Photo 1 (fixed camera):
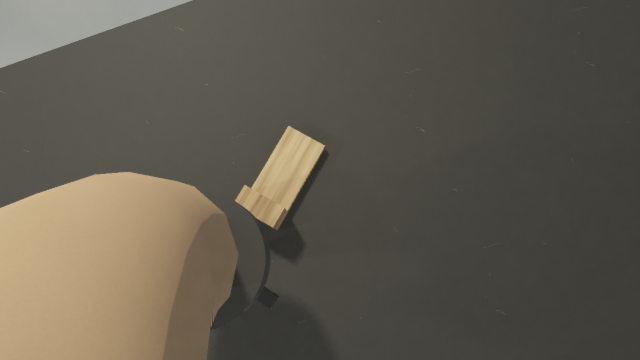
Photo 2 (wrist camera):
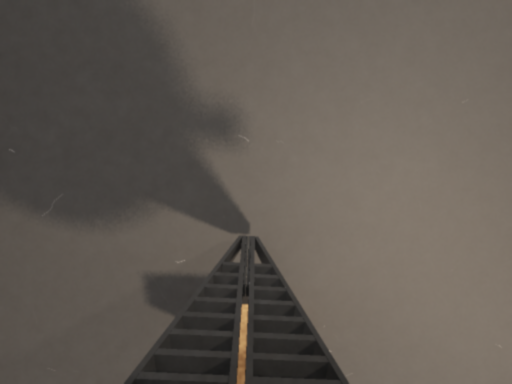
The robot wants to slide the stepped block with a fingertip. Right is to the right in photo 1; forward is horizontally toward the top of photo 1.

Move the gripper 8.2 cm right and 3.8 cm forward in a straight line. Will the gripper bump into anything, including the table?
Yes
